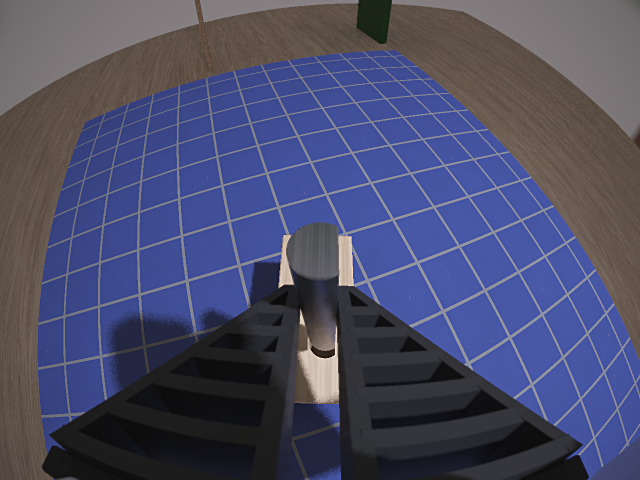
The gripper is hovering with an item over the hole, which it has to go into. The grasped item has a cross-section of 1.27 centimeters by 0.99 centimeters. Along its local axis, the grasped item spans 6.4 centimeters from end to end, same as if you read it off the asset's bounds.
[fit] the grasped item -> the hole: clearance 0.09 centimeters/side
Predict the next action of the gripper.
Tilt the item's tail end 2.5° right, pivoting on its leading end. Shift the item 1.6 mm toward the top of the picture. Then guide it straight in.
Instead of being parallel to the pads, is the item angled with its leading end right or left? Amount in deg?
right, 2.5°
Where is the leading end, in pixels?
(325, 334)
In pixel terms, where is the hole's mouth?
(325, 342)
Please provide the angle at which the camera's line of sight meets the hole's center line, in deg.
12.0°
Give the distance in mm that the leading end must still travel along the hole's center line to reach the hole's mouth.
Unclear from nearly end-on: roughly 17 to 32 mm. A look from the side would settle it.
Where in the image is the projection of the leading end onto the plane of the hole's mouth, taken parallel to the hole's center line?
(323, 346)
